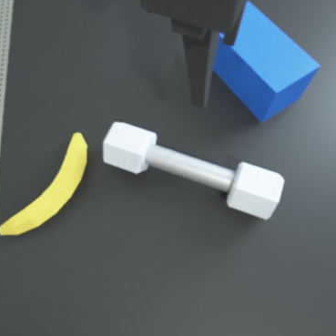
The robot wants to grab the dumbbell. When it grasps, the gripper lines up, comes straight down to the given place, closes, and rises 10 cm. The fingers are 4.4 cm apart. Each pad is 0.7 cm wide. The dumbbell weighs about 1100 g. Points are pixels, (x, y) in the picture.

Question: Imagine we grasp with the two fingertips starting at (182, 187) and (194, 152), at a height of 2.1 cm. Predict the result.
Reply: It's held firmly, and lifts cleanly.
